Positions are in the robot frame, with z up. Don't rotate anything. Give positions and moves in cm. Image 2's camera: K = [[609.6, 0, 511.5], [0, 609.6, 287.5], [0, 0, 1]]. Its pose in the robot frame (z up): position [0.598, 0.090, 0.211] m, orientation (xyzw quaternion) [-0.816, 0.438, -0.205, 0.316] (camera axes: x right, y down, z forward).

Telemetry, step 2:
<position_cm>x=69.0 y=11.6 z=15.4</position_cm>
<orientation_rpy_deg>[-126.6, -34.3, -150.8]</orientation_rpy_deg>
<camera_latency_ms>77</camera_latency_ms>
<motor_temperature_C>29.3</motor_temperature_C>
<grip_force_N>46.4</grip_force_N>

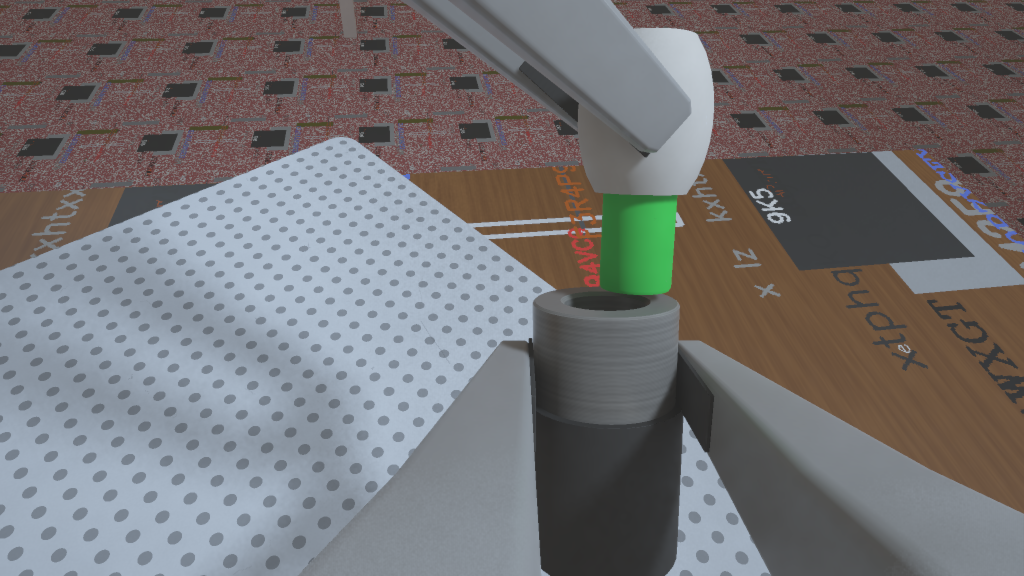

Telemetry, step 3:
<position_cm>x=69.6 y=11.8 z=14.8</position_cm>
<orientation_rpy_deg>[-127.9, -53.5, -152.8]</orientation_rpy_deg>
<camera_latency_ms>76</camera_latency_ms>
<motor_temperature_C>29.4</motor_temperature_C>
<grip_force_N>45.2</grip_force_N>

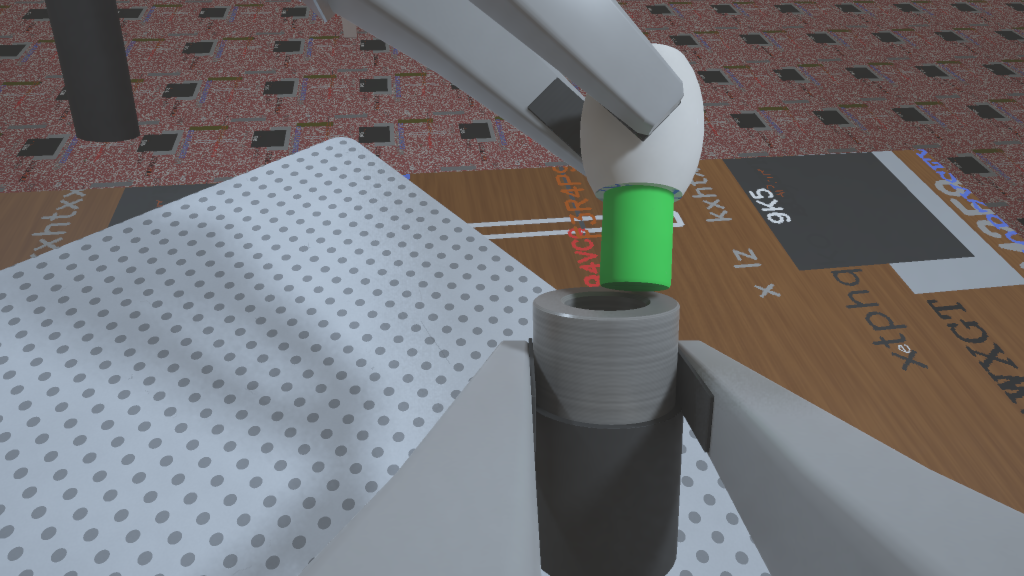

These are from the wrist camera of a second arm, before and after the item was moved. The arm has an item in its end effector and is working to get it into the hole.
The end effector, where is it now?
x=69.6 y=11.8 z=14.8
